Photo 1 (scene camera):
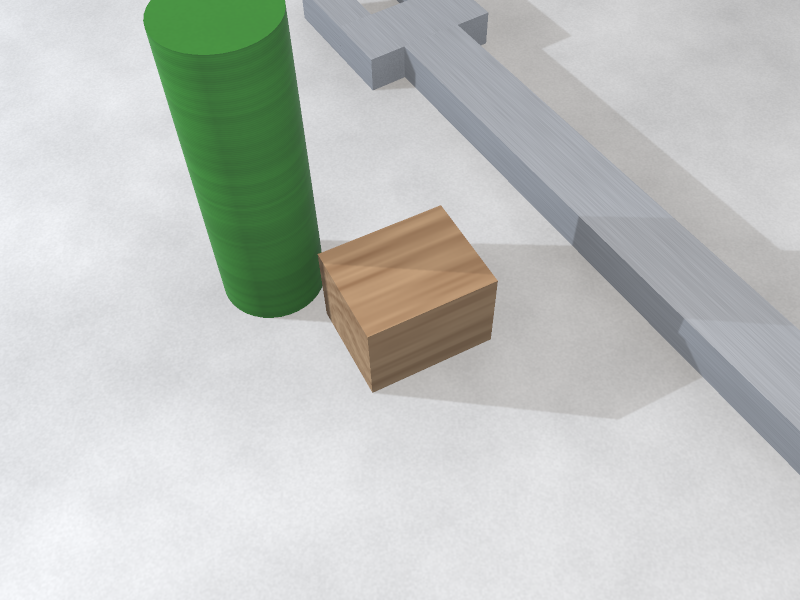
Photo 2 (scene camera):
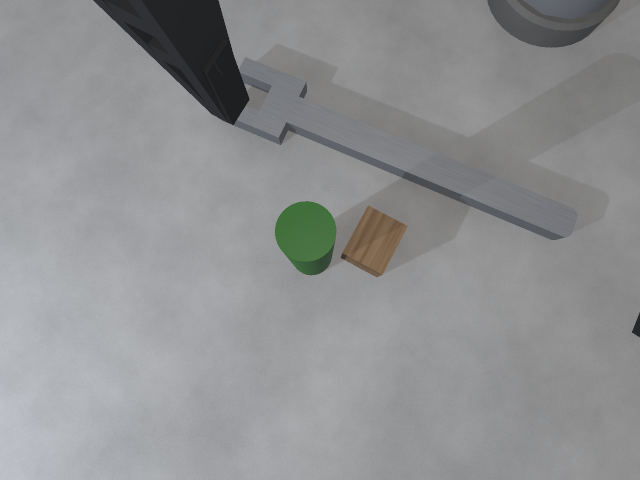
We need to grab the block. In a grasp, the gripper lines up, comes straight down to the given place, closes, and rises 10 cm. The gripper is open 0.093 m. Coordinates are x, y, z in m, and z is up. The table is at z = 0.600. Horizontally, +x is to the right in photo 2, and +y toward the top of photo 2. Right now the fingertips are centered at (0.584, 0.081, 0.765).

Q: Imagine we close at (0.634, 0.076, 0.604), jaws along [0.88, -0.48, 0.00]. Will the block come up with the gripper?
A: No
